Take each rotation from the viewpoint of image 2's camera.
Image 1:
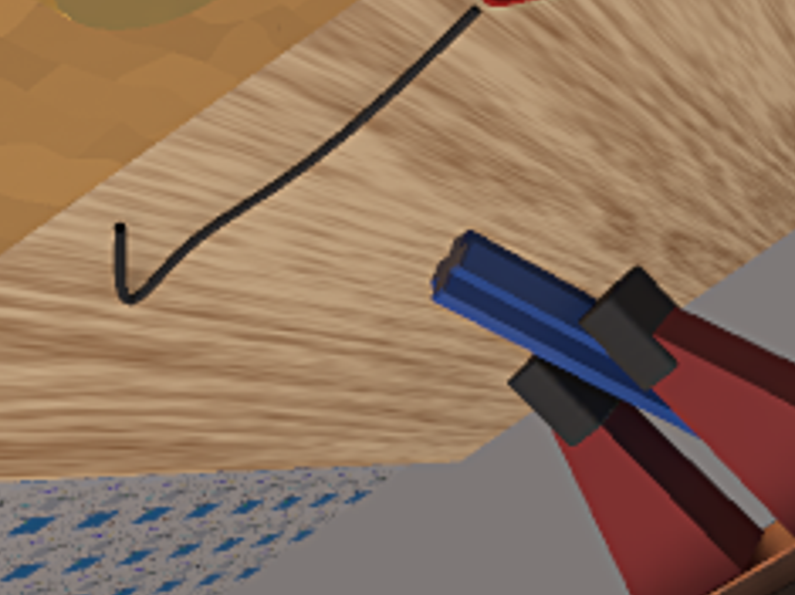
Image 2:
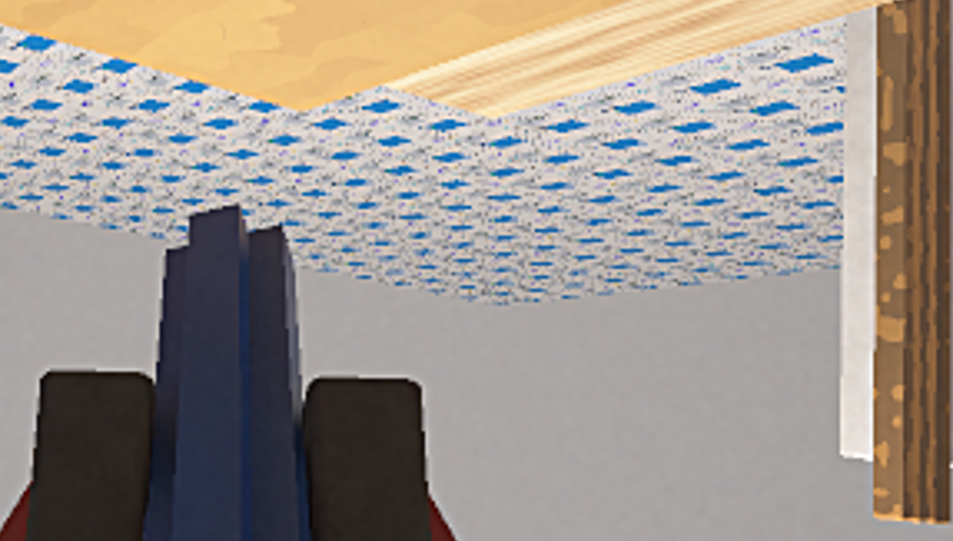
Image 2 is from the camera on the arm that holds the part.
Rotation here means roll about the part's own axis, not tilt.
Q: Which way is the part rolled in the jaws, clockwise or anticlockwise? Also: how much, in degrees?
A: 16.8 deg anticlockwise
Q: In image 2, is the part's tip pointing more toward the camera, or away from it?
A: Away
